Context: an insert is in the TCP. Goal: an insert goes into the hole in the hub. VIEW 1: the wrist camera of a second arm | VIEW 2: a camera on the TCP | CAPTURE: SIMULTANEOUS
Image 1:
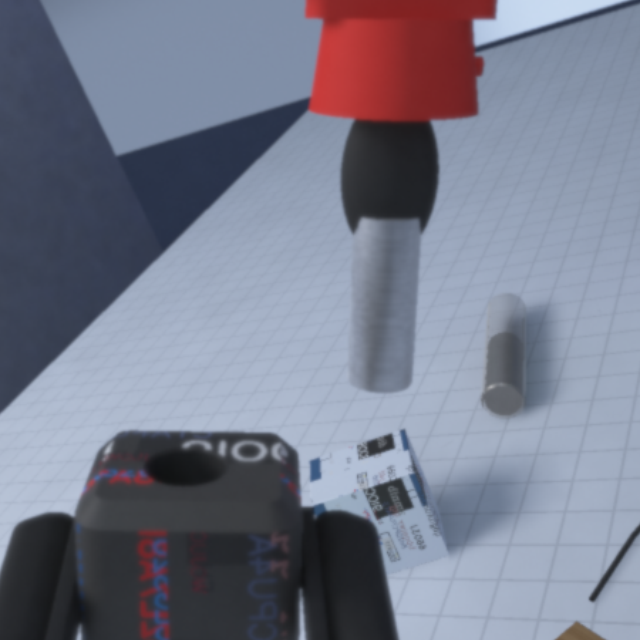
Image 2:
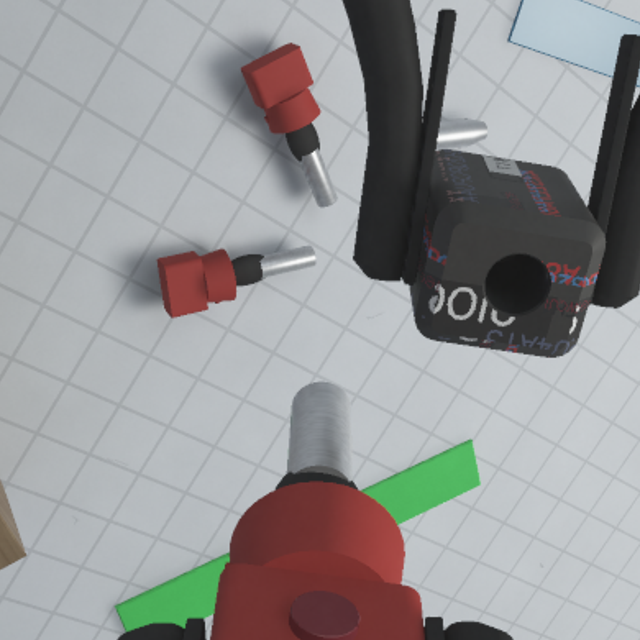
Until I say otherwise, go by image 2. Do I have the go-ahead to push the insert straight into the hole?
No. Shift the insert 27.6 mm right and 12.5 mm towards the camera. Then guide it straight in.
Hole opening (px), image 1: (186, 466)
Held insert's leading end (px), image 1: (379, 381)
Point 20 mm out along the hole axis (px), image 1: (183, 278)
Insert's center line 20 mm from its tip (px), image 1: (387, 221)
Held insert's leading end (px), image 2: (321, 406)
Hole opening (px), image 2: (516, 285)
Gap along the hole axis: 1.0 mm
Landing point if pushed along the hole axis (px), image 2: (321, 402)
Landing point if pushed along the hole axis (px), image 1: (379, 389)
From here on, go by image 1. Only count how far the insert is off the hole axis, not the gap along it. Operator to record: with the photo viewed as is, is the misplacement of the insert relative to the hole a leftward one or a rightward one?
Rightward
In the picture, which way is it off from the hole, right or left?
right
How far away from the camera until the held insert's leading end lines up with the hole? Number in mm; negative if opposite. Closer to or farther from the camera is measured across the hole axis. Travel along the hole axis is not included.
-21.5
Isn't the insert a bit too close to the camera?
No
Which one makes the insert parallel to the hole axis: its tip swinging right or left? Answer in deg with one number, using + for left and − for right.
0
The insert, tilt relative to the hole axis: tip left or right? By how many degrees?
0°
